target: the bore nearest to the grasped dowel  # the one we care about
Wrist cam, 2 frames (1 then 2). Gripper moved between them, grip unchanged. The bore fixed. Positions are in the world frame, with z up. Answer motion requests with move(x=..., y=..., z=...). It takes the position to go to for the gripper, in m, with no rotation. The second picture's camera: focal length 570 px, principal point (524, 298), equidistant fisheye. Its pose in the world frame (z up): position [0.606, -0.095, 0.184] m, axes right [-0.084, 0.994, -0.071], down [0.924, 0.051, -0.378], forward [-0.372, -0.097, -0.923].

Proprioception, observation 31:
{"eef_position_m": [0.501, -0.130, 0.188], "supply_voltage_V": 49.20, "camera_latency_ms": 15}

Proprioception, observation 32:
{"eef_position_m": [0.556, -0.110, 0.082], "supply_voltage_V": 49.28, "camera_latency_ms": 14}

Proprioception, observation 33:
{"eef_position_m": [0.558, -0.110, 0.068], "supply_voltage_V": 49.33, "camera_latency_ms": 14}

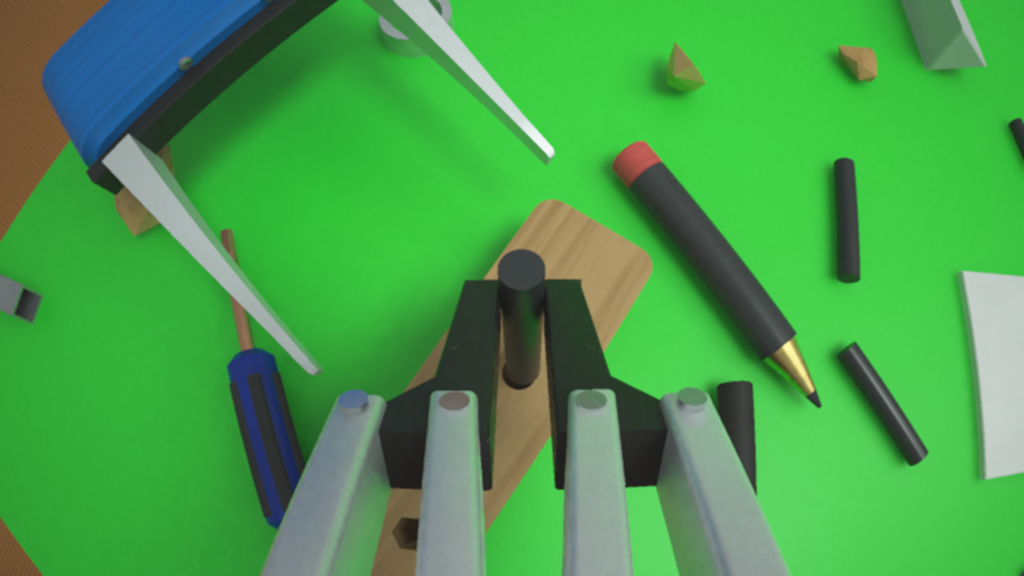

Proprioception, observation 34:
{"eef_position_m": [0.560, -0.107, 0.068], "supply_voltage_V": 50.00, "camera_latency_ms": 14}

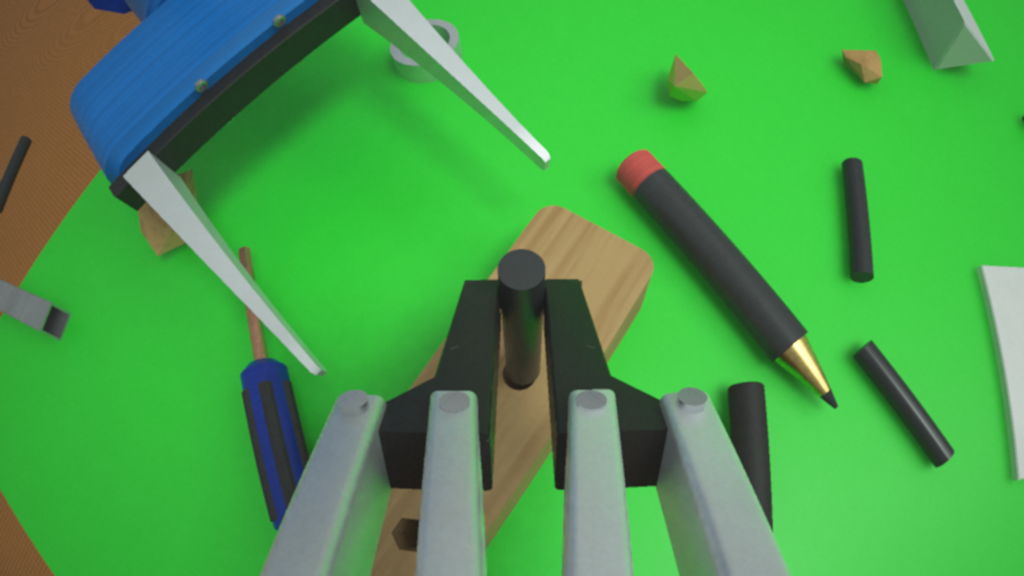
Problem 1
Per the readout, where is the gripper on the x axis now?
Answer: 0.560 m
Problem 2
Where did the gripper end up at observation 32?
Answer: [0.556, -0.110, 0.082]
